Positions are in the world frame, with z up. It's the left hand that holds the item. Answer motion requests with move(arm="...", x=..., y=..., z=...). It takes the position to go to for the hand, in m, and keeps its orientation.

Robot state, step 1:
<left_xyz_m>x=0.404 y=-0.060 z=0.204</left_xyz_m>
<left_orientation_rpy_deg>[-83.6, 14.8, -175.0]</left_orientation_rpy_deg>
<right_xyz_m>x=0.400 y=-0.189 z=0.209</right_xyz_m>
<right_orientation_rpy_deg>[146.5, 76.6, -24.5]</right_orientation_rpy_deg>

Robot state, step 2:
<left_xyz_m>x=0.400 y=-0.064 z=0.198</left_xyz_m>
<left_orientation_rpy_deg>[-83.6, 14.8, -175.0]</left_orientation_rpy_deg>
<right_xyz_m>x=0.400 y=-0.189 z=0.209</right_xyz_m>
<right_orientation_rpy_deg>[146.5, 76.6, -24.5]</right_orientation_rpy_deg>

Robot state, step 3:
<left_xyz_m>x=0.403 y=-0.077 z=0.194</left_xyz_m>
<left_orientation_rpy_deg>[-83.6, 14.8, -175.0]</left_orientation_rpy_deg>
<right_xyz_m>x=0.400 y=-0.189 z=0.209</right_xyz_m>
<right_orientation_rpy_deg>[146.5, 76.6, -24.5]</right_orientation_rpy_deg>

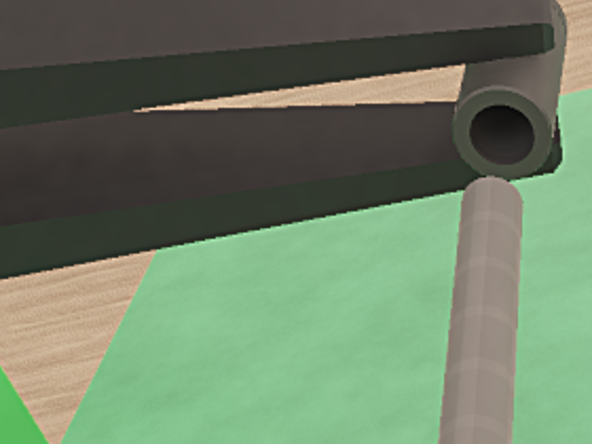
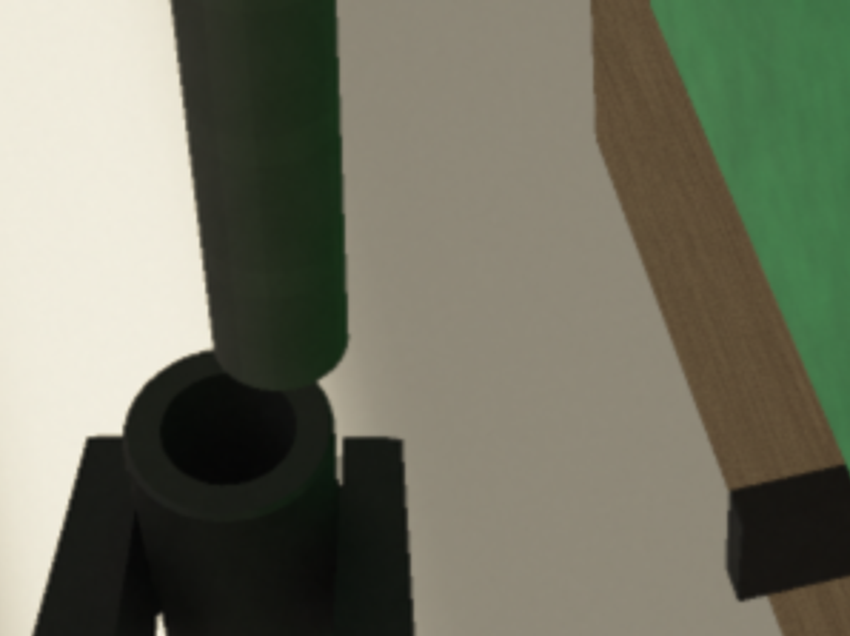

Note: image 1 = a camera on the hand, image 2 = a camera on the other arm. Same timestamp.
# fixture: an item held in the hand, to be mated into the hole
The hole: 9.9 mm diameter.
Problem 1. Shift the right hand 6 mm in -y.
move(arm="right", x=0.400, y=-0.195, z=0.209)
